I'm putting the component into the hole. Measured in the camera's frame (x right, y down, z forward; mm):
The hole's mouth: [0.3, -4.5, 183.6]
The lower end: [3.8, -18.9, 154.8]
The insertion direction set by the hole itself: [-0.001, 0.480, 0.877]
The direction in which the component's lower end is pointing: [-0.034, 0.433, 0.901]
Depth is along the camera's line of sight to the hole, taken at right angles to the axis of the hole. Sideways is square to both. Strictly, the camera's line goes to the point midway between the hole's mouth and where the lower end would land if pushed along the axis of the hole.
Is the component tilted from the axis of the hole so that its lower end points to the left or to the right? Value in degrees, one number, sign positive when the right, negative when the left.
-2
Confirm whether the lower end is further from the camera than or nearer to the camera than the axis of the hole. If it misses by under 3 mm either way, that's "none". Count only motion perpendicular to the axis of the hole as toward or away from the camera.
none
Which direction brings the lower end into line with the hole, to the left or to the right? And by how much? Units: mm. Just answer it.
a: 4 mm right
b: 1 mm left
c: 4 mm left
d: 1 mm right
c
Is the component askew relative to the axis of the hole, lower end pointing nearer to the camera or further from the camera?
Further
